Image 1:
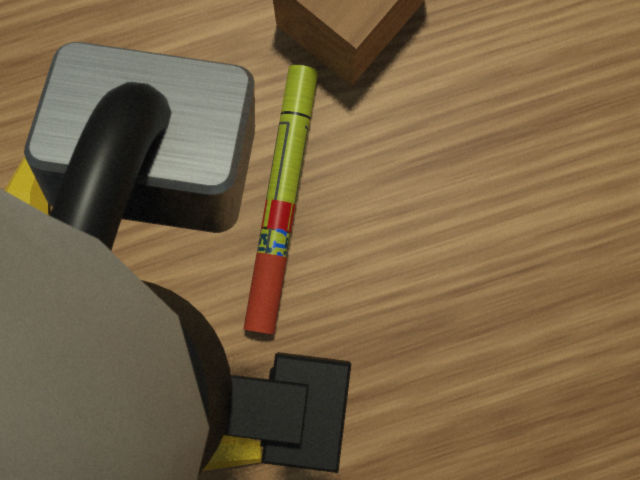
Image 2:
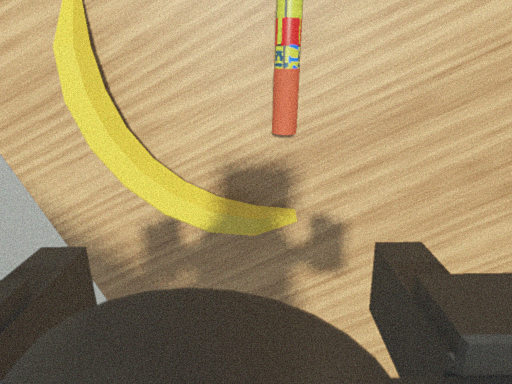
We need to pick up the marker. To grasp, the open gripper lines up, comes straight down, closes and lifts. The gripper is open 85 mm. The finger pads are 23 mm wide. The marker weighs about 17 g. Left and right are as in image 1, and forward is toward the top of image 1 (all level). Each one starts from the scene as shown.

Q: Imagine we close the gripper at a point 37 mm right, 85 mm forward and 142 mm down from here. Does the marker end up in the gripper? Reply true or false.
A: true

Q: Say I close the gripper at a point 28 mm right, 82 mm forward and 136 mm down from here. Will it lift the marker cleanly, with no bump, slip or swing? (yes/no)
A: no

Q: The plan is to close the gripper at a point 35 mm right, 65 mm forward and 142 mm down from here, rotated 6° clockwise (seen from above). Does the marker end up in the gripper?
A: Yes.

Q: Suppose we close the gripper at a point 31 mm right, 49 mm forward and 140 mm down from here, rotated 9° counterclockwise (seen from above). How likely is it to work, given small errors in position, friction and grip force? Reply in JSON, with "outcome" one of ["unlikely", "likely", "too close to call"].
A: {"outcome": "too close to call"}

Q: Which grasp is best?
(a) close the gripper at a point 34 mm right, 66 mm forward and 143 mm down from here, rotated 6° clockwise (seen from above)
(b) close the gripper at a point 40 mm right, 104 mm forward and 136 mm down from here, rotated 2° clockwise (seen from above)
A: (a)

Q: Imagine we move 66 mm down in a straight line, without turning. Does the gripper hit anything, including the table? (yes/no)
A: no

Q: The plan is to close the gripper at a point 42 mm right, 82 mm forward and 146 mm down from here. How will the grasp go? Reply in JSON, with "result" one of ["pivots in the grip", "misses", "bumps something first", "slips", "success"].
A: {"result": "success"}

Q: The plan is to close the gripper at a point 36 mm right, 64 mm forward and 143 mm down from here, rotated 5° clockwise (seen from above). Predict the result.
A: It's held firmly, and lifts cleanly.
